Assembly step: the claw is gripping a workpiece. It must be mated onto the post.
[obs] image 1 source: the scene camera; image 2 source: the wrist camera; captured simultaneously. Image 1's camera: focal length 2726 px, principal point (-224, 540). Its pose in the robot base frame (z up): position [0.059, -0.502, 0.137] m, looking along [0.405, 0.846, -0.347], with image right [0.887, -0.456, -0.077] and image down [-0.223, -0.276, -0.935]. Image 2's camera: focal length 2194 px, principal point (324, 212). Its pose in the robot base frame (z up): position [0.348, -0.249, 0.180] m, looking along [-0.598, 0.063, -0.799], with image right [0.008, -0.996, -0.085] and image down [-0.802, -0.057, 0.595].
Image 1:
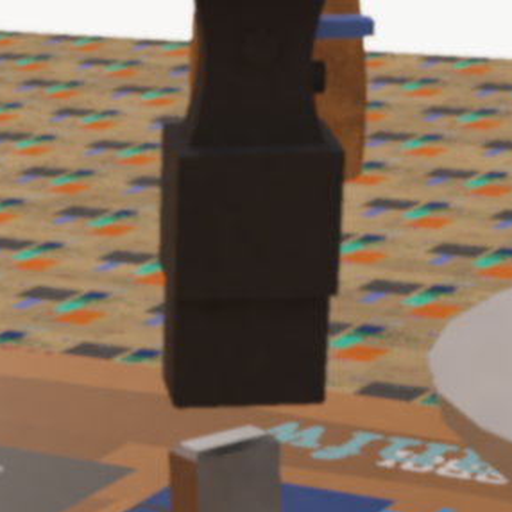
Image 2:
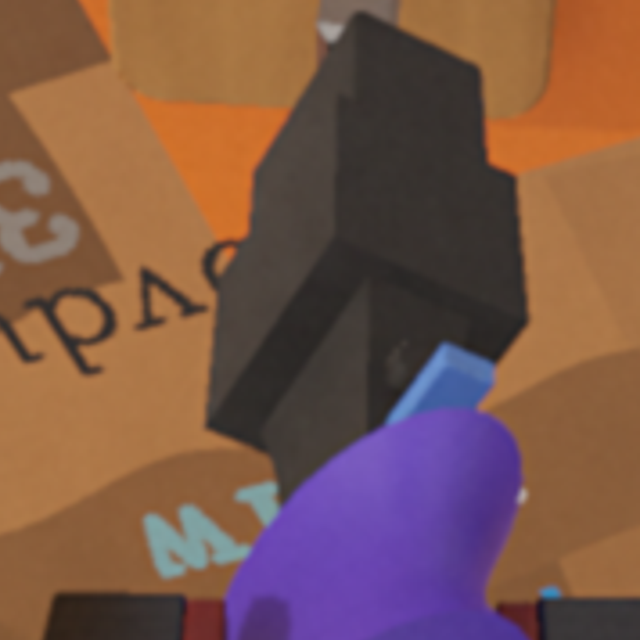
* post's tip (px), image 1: (224, 438)
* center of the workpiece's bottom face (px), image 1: (242, 390)
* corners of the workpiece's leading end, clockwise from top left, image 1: (160, 376), (309, 372), (326, 405), (173, 409)
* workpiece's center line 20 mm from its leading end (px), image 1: (248, 233)
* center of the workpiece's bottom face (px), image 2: (365, 122)
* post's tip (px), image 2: (349, 96)
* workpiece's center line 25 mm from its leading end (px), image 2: (363, 315)
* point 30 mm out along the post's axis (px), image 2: (318, 325)
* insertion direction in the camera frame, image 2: [0.08, -0.60, 0.80]
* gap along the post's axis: 0.006 m
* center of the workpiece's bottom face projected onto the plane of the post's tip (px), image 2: (370, 80)
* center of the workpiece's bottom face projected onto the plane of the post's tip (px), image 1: (243, 438)
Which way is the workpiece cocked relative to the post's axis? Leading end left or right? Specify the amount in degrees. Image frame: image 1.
3° left
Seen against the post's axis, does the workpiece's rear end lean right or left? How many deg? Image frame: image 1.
3° right
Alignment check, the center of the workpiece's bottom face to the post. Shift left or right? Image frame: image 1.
left
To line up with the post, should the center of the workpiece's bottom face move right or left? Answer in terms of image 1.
left
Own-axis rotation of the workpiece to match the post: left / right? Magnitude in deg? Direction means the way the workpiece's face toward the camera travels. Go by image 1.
28° right
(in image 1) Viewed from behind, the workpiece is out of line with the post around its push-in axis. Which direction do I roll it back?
Counterclockwise
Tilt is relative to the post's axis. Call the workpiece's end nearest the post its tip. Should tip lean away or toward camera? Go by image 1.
toward
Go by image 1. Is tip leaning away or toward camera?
away
